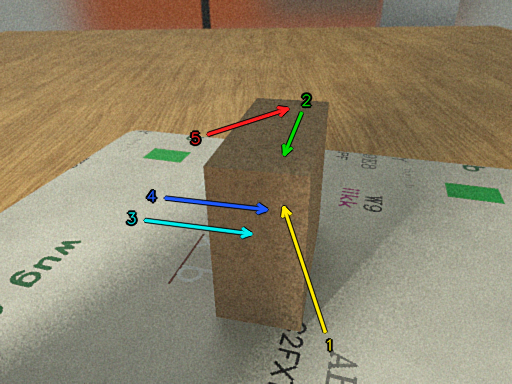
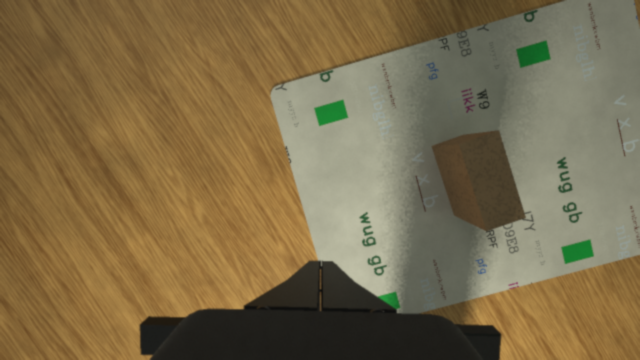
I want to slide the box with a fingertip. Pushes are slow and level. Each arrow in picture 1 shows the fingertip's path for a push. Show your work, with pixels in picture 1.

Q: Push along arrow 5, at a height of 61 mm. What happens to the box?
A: Center of mass: (276, 201)
Path: (208, 134) to (287, 109)
Looking along the push, its line passes 35 mm left of the center of mass.
Pushing on the left turns it clockwise.
Answer: It slides, and turns clockwise by about 15° (seen from above).
